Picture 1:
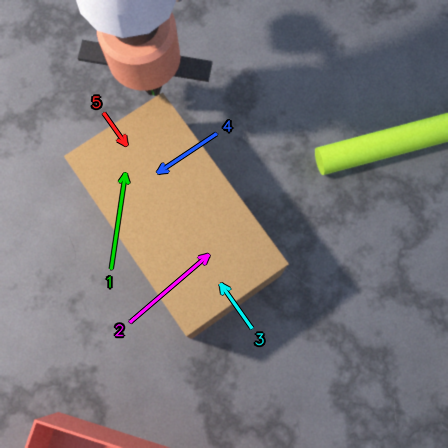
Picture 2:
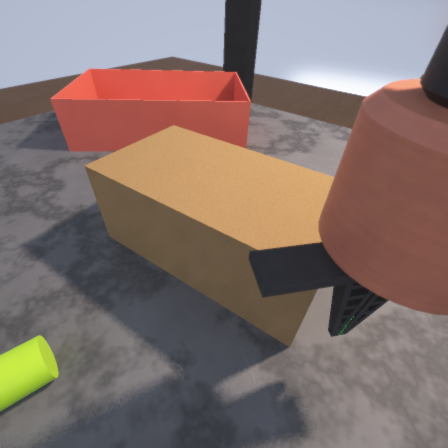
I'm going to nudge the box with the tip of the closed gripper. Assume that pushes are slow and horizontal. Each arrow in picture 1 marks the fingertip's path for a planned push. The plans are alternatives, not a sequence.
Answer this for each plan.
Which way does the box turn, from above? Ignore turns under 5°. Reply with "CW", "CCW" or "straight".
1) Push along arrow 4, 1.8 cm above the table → CCW
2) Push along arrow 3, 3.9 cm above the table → straight
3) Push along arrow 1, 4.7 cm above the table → CW
